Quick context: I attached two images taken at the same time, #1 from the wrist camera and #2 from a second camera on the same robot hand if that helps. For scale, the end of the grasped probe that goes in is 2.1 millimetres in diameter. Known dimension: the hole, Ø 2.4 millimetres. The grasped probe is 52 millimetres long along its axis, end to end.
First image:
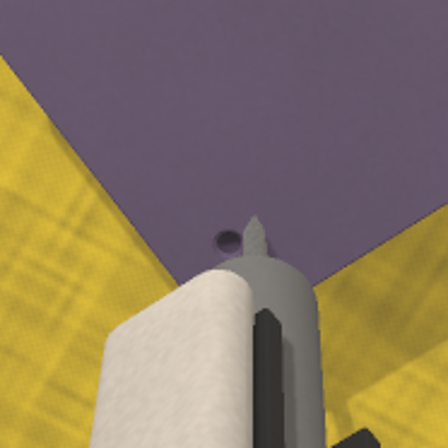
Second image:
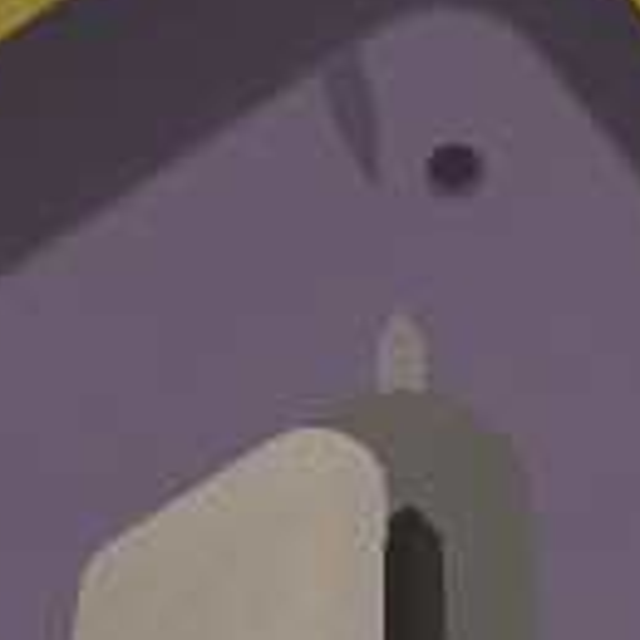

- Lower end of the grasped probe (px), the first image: (254, 216)
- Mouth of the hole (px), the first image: (228, 244)
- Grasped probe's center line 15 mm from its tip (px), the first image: (254, 307)
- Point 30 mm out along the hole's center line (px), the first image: (200, 418)
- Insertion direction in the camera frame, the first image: [0.06, -0.22, 0.97]
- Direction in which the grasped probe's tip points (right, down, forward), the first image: [0.00, -0.30, 0.95]
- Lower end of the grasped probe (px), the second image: (400, 311)
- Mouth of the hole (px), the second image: (454, 171)
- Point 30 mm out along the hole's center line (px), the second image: (513, 596)
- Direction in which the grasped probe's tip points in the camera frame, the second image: [0.00, -0.30, 0.95]
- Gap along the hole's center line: 4.0 mm
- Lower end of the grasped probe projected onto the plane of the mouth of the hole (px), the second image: (395, 262)
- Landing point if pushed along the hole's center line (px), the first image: (257, 198)
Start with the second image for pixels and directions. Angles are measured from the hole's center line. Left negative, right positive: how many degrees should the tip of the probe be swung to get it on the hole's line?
-2.9°
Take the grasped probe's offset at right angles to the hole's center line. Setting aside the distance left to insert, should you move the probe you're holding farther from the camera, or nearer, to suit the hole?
Nearer
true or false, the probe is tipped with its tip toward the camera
false
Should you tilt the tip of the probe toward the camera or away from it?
toward
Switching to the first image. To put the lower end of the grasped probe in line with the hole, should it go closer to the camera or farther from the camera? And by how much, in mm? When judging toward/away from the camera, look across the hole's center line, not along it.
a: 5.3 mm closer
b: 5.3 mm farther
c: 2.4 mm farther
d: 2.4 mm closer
b
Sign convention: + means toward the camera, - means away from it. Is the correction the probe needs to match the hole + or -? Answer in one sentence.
The correction is -.
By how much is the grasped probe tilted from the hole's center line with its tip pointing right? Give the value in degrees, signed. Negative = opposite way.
-4.0
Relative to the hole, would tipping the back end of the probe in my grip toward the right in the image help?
No
